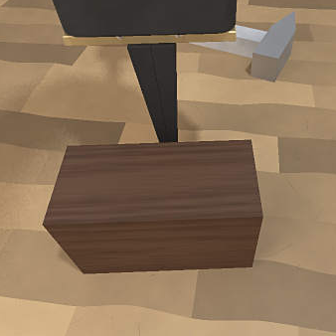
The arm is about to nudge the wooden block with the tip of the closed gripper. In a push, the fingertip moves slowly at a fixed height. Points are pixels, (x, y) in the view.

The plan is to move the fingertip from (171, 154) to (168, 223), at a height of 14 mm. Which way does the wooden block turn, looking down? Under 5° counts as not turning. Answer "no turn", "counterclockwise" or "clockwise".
no turn
